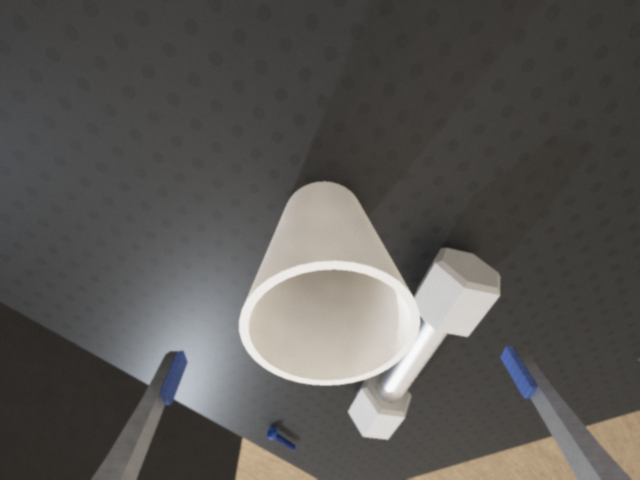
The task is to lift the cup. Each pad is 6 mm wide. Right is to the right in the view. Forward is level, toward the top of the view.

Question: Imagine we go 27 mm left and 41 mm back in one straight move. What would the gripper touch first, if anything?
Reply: Nothing
